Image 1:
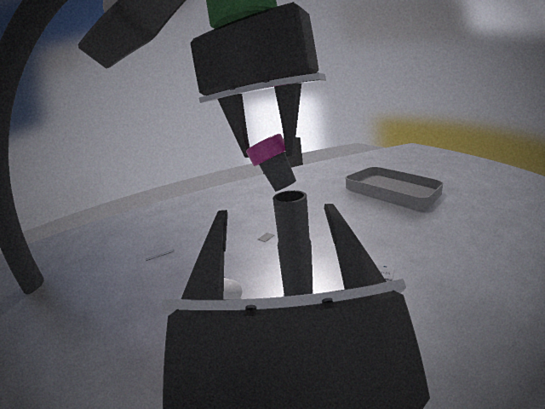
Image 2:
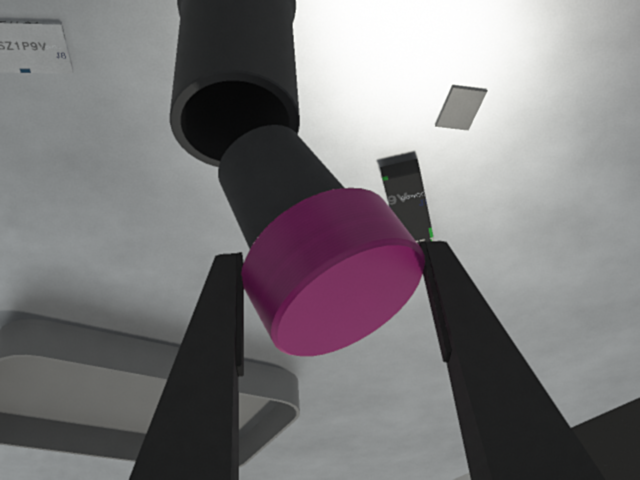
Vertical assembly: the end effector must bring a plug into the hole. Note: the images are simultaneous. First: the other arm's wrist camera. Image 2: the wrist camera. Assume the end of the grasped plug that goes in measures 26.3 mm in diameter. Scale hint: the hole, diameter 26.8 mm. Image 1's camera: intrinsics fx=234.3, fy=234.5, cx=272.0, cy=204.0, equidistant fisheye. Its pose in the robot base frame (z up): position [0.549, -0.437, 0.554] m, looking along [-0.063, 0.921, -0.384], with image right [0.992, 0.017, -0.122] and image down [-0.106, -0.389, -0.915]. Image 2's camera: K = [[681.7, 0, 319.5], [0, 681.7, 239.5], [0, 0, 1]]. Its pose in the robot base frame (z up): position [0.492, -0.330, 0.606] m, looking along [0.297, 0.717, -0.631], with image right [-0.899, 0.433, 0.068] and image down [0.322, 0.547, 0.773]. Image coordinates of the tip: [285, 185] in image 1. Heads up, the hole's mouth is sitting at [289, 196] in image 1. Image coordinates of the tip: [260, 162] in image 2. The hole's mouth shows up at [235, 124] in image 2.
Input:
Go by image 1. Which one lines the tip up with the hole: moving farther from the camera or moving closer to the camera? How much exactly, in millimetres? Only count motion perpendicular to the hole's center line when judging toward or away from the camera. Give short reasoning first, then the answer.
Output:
Image 1: tip at [285, 185], hole at [289, 196]
Image 2: tip at [260, 162], hole at [235, 124]
Let g be the gap along the axis, d the offset away from image 1's camera, and s the offset to the right in image 1
s ≈ -2.6 mm
In image 1 it looks 9.9 mm out along the axis: 0.93 g + 0.36 d = 9.9
In image 2 it looks 6.3 mm across the axis (right is positive): 0.52 d - 0.85 s = 6.3
Solving: g = 7.6 mm, d = 7.9 mm
Final answer: 7.9 mm closer
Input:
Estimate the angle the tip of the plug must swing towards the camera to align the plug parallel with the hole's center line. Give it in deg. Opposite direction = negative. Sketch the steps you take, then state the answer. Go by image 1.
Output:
If it were straight, the plug would be seen about 72° from end-on
It's seen about 83° from end-on
Its back end leans 83 - 72 = 11° farther from the camera, so its tip points closer to the camera
Final answer: -11
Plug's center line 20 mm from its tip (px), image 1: [276, 167]
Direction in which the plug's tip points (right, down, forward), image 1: [0.46, 0.88, 0.16]
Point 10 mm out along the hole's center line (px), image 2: [235, 152]
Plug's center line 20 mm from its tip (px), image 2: [296, 217]
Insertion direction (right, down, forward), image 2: [-0.07, -0.77, 0.63]
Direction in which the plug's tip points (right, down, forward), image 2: [-0.46, -0.70, 0.55]
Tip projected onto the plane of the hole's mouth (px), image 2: [260, 141]
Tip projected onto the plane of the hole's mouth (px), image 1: [286, 193]
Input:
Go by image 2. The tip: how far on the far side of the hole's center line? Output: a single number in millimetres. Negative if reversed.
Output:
5.5
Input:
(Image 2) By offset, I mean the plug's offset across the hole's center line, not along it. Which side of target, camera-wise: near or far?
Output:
Far.
